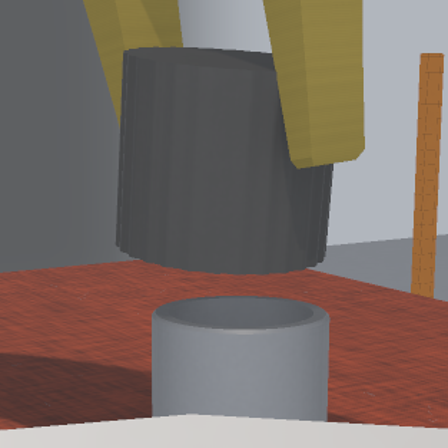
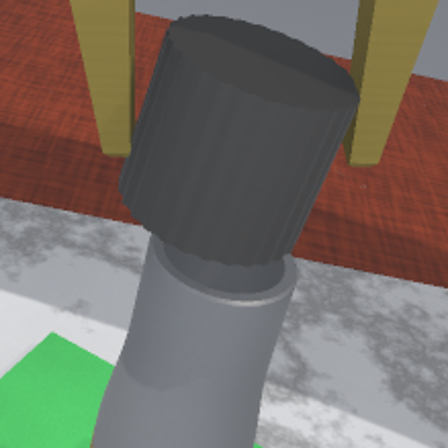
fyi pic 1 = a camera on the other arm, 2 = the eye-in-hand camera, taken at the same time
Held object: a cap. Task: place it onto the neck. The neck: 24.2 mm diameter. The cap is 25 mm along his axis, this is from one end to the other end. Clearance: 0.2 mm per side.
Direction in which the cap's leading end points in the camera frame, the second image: [-0.29, 0.85, 0.43]
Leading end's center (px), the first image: (220, 248)
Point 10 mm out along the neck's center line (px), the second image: (239, 200)

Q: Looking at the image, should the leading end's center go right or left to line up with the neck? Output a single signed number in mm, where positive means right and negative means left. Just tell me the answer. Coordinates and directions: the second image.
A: 4.3

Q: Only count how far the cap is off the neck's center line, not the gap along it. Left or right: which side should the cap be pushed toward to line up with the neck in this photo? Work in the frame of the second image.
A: right
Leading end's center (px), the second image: (208, 205)
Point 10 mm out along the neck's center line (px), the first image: (241, 238)
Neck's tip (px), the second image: (224, 253)
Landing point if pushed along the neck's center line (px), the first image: (220, 306)
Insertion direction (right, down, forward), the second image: [-0.20, 0.88, 0.44]

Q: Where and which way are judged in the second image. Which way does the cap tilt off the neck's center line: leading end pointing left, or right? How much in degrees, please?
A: Left, 6°
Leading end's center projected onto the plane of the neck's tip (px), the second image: (197, 248)
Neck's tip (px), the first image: (240, 311)

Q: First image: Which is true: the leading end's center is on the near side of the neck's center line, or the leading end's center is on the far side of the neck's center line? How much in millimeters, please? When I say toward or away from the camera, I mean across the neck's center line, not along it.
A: Far side, 3.4 mm
